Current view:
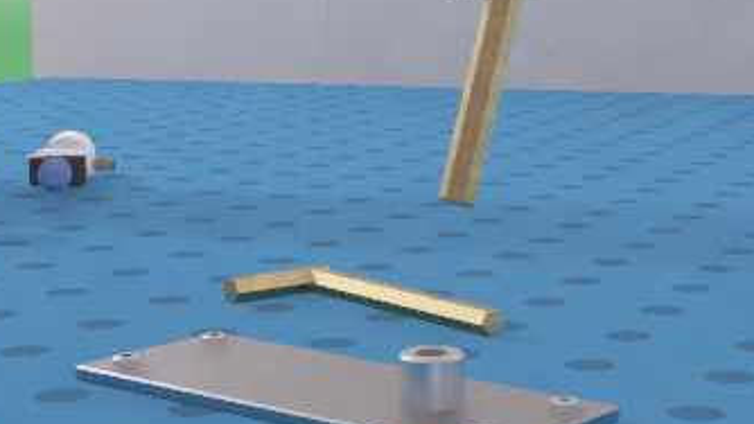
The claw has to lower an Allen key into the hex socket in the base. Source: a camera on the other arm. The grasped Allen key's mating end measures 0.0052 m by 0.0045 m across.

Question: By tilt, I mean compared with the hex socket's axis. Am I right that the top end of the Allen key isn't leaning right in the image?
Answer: No

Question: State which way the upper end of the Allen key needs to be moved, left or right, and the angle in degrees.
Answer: Left, 13 degrees

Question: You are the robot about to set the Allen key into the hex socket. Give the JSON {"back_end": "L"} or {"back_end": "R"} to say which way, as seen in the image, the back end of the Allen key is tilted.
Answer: {"back_end": "R"}

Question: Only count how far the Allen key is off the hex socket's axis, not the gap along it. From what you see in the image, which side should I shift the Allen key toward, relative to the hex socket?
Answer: The left

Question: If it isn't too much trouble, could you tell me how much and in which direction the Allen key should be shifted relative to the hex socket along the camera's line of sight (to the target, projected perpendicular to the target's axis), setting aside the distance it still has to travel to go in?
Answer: 3 mm away from the camera

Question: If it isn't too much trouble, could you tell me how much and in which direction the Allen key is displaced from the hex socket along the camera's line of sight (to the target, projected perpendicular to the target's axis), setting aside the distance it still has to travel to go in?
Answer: 3 mm toward the camera

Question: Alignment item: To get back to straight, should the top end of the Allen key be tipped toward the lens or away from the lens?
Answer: The top end should be tipped 14° toward the lens.

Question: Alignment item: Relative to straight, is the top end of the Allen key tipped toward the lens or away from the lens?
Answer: The top end is tipped 14° away from the lens.
